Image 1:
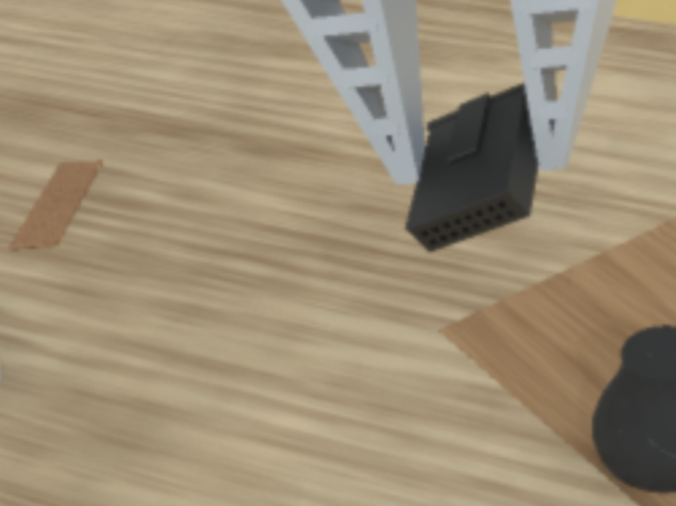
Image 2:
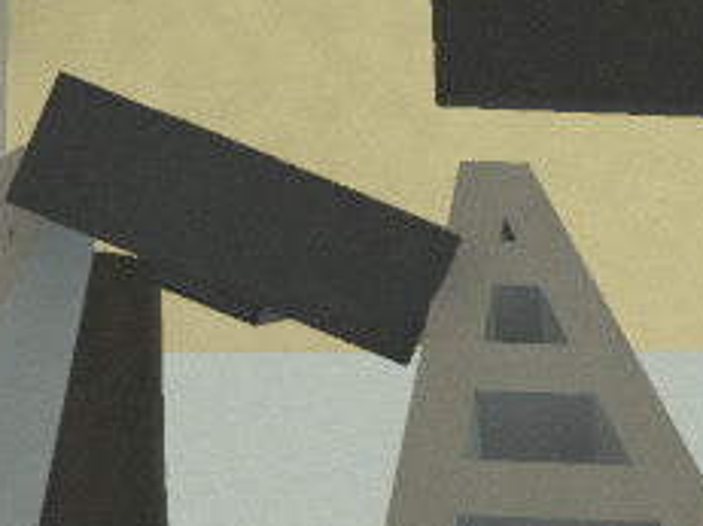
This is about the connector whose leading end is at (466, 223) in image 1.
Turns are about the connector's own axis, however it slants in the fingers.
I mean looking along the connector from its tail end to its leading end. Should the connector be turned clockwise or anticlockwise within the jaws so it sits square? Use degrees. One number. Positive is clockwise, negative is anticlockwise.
-21
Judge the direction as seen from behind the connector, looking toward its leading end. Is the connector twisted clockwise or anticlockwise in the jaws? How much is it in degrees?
clockwise, 21°
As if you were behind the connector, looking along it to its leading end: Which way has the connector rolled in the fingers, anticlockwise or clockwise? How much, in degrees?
clockwise, 21°
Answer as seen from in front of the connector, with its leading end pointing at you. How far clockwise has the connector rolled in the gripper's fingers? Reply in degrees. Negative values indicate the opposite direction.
-21
